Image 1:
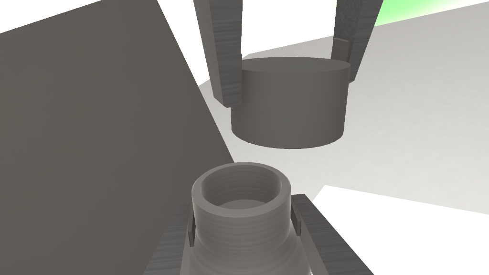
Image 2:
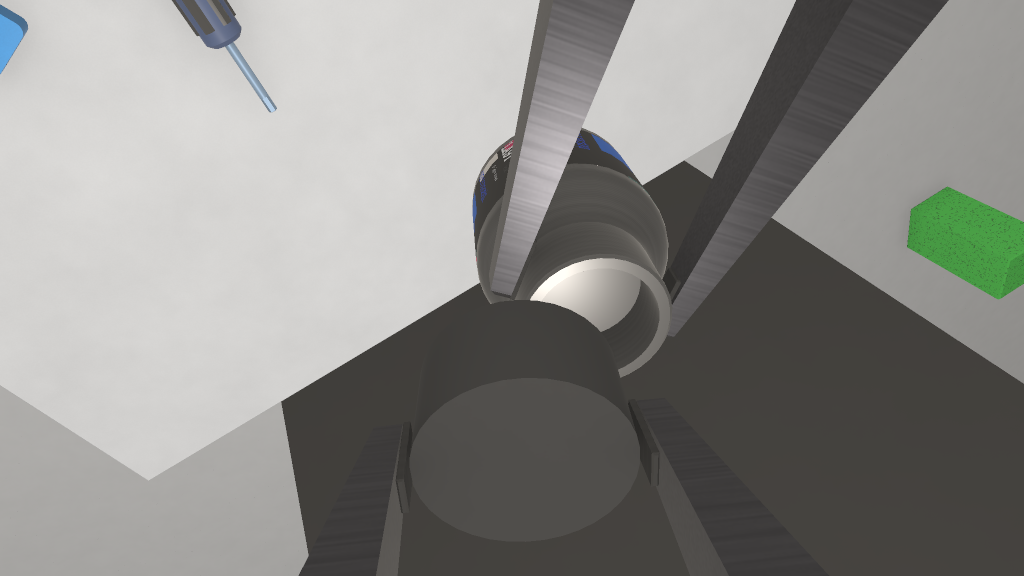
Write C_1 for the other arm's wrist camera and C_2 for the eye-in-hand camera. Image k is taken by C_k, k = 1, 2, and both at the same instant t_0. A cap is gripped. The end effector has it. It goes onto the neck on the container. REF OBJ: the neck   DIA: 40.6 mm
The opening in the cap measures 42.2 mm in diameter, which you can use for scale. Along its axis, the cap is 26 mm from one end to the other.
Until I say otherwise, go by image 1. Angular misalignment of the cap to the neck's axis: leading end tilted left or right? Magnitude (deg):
left, 2°
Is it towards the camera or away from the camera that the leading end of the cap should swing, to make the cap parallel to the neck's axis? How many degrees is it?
away, 2°
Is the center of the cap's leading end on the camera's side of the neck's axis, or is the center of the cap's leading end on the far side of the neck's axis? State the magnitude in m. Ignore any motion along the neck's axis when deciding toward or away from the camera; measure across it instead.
far side, 0.0113 m
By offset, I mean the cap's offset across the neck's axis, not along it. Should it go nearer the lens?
Yes
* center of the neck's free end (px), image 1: (241, 184)
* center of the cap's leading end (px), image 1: (286, 127)
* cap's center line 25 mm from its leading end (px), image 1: (288, 66)
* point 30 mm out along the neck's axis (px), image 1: (236, 115)
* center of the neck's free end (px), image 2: (596, 324)
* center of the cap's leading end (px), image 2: (518, 381)
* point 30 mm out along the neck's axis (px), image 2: (623, 399)
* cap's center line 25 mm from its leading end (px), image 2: (525, 463)
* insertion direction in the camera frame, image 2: [-0.08, -0.50, 0.86]
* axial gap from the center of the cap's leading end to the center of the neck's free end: 0.0200 m
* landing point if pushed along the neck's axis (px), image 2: (511, 333)
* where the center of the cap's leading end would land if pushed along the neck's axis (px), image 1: (285, 170)
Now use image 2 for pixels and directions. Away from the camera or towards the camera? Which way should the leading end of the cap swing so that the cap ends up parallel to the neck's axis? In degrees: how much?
away, 1°
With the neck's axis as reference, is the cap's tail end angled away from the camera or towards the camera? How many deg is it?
away, 1°
